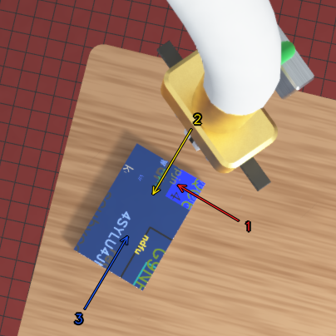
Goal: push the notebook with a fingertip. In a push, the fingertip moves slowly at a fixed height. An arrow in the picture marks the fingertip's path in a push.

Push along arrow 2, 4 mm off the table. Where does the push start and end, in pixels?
From (191, 129) to (153, 193)

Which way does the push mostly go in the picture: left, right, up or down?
down

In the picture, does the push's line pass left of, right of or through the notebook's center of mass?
Through it

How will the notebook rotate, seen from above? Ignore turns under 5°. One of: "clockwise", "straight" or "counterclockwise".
straight
